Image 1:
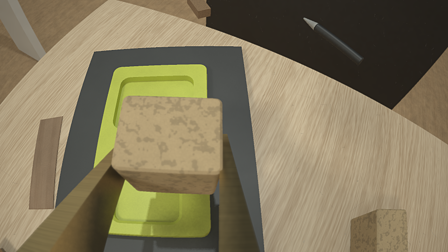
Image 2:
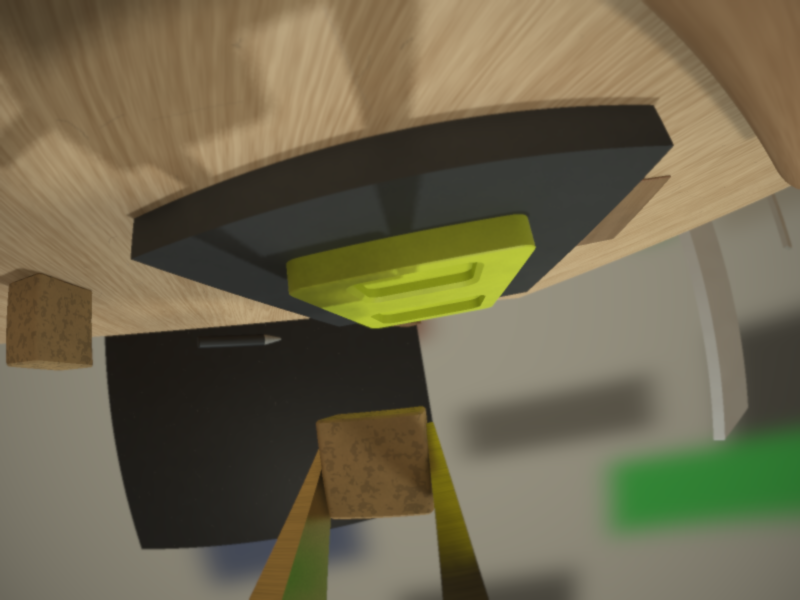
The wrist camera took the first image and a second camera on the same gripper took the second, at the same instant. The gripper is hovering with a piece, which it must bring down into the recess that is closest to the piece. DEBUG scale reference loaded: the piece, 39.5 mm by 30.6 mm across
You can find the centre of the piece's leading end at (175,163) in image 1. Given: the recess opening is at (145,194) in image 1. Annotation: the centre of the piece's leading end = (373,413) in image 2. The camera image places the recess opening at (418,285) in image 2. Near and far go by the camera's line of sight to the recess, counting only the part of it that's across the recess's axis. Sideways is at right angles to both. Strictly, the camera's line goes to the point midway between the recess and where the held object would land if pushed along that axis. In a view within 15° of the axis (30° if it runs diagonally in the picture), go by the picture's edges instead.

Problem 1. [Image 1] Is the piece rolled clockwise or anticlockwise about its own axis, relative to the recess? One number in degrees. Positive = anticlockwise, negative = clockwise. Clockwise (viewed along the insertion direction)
-2
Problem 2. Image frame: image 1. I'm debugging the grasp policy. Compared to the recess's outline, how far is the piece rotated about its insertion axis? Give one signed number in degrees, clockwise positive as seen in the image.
2°
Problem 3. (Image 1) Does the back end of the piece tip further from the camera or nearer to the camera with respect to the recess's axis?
Nearer
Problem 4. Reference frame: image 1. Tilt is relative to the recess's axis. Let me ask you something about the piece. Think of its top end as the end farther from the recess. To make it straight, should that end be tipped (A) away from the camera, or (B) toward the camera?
A
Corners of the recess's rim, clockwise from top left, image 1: (116,168), (179,168), (179,221), (112,219)
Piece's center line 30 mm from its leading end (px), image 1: (170,140)
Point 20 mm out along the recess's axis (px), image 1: (138,186)
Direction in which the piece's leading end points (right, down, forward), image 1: [-0.10, 0.44, 0.89]
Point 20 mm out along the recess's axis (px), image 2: (427,336)
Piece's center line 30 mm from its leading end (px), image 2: (382,485)
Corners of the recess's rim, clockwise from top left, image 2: (347,287), (480,262), (473,284), (371,303)
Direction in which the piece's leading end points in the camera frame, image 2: [-0.12, -0.97, 0.23]
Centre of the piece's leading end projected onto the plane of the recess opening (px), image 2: (356,299)
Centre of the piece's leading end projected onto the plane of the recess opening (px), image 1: (183,188)
